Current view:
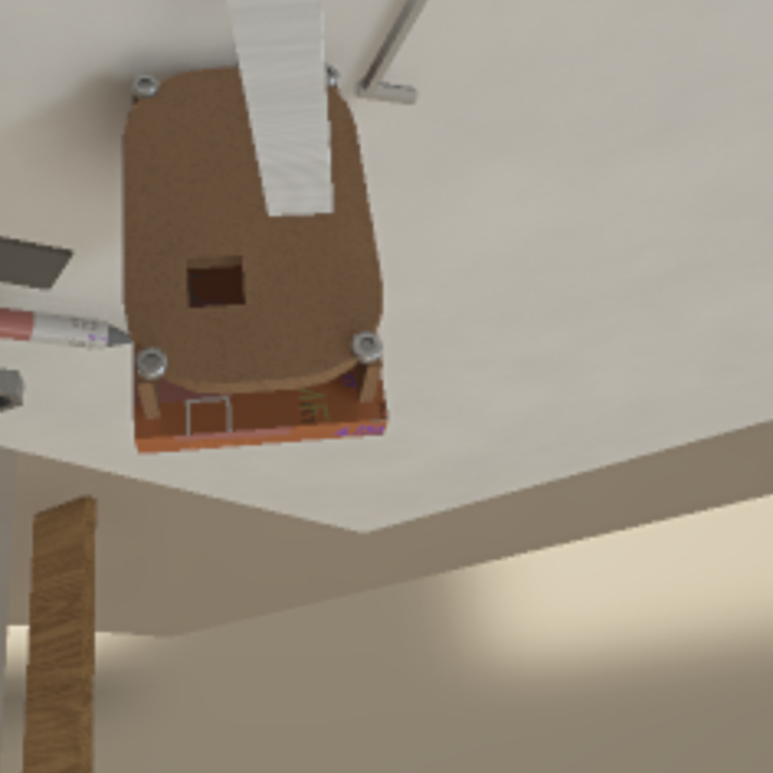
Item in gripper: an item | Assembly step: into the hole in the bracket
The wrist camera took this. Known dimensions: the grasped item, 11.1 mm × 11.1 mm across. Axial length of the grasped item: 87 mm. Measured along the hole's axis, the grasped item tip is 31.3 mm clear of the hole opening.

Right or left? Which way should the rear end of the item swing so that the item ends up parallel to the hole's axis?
right
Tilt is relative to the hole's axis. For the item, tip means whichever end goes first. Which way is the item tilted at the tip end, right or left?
Right
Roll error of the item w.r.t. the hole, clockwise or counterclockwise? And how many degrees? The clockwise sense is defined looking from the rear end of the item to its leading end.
clockwise, 5°
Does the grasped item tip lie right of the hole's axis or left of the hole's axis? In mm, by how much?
right, 16.1 mm
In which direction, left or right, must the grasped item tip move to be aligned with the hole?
left
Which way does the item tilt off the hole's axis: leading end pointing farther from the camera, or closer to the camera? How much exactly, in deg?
farther, 5°
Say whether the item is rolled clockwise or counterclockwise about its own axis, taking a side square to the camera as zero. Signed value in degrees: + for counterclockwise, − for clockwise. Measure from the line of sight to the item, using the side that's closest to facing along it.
-5
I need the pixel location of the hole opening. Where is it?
(215, 281)
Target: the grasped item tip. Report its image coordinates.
(300, 186)
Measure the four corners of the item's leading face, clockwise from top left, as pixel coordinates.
(268, 161), (330, 157), (332, 212), (268, 215)
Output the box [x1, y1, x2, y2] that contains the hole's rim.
[185, 254, 245, 308]
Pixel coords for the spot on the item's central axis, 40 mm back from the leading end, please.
(281, 38)
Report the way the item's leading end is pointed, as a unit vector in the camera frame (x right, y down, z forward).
[0.09, 0.43, 0.90]
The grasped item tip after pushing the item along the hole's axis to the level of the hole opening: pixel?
(294, 274)
